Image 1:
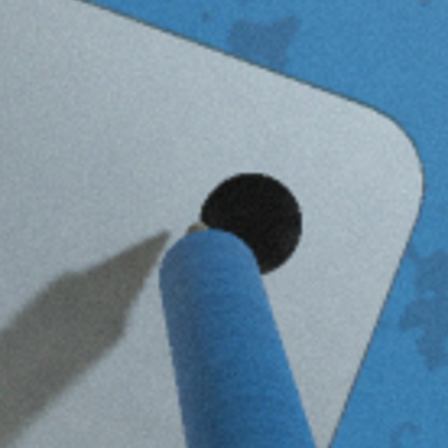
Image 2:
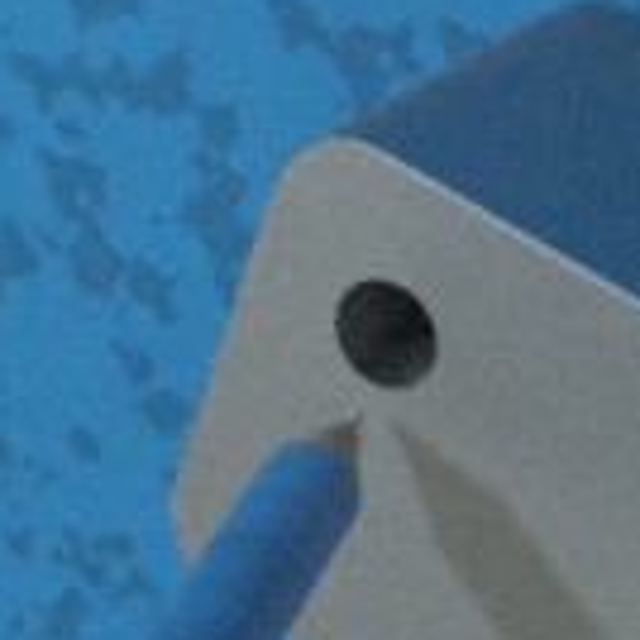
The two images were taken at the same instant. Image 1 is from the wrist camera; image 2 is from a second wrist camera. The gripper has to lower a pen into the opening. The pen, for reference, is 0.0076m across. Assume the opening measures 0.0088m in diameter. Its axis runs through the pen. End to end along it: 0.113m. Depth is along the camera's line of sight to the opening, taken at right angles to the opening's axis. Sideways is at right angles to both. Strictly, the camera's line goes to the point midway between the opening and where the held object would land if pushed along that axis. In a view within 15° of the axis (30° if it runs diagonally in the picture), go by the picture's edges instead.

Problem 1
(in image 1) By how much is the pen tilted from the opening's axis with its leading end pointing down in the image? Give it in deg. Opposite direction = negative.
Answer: -14

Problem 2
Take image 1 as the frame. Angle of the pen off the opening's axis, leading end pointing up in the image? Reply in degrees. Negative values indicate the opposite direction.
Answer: 14

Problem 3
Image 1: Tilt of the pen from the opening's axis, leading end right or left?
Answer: Right

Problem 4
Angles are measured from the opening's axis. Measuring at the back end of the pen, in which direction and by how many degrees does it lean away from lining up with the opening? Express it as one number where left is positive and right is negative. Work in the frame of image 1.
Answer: +2°

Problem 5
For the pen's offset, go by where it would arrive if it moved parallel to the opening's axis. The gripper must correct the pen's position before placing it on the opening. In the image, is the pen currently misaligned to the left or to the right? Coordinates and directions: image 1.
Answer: To the left

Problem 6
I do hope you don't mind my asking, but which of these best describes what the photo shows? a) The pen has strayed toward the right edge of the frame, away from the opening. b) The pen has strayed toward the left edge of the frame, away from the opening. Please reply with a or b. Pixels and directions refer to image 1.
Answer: b

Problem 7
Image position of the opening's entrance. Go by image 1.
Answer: (250, 224)

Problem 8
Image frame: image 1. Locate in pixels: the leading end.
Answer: (195, 225)

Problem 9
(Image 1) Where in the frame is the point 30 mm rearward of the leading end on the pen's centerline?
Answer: (231, 370)

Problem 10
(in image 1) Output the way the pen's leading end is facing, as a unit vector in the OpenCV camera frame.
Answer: [0.03, -0.33, 0.94]

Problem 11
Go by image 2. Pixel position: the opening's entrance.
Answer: (385, 334)

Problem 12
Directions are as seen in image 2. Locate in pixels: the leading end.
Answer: (357, 414)

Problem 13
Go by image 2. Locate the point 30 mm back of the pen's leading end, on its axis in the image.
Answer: (229, 615)

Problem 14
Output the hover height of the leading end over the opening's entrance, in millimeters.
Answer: 3.8 mm

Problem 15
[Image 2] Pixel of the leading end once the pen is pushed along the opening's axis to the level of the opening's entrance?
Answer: (383, 396)

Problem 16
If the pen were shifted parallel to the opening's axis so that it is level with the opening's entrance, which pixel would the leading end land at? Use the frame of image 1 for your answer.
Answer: (190, 221)

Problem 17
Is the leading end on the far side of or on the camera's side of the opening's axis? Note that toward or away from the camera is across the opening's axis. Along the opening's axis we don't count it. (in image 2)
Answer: Far side

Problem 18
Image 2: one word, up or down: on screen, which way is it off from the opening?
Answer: down

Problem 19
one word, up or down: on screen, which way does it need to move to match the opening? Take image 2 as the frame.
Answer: up
